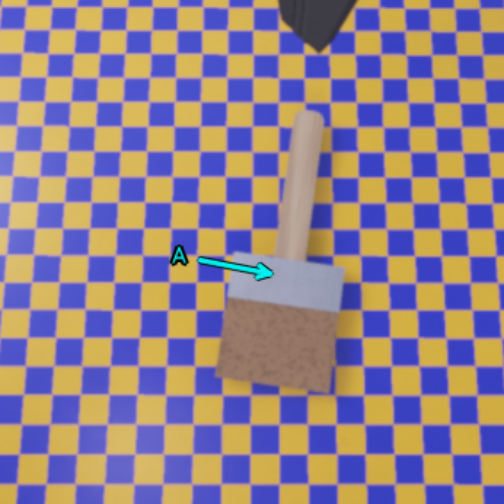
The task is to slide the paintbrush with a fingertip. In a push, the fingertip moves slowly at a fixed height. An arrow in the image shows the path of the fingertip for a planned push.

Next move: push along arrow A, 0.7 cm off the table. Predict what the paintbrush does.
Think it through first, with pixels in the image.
The push goes from [200, 260] to [269, 273].
In the image, it goes mostly right.
The center of mass is at [286, 276].
The push's line passes through the center of mass.
Pushing right, through the center of mass, slides it with almost no turn.
Answer: It slides along with almost no turn.
